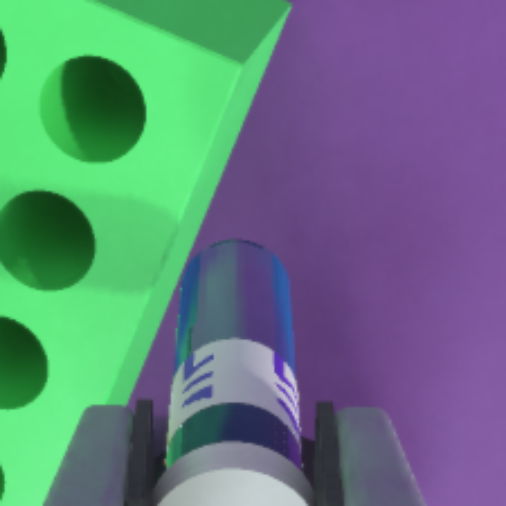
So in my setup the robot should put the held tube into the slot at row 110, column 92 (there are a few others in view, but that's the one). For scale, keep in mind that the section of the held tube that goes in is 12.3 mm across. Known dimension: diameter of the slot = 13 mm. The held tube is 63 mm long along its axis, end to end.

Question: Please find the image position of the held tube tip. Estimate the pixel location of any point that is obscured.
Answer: [235, 288]
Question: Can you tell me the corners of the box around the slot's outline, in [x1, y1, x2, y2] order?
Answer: [39, 55, 146, 163]
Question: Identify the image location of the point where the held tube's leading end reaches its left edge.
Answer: [186, 285]
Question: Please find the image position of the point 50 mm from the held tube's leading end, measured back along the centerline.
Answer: [233, 482]
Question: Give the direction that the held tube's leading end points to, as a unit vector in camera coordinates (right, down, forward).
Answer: [0.11, -0.41, 0.91]
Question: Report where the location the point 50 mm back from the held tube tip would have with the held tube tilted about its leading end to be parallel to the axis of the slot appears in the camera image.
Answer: [119, 485]
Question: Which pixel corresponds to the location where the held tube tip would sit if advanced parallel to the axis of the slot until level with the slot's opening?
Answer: [252, 257]
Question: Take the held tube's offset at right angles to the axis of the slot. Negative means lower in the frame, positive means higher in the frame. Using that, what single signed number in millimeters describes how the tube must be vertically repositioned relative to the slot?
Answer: +16 mm
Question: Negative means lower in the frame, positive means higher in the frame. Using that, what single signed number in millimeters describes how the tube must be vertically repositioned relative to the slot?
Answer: +16 mm
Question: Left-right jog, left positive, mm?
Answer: 20 mm
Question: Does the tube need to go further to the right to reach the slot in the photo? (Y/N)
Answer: N
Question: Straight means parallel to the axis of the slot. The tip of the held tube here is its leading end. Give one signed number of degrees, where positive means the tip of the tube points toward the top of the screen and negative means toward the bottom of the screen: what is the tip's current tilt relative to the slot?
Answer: -2
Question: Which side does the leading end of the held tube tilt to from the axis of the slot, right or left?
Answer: left
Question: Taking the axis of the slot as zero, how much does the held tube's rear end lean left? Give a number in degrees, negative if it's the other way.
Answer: -12
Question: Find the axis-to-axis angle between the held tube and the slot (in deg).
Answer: 12°
